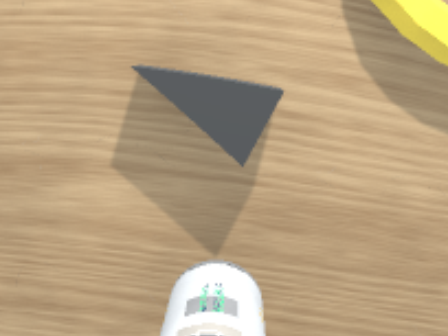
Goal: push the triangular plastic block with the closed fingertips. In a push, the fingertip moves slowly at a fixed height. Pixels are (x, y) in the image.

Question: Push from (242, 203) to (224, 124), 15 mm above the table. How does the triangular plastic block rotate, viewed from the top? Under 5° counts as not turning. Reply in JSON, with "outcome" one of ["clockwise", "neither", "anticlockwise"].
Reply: {"outcome": "anticlockwise"}
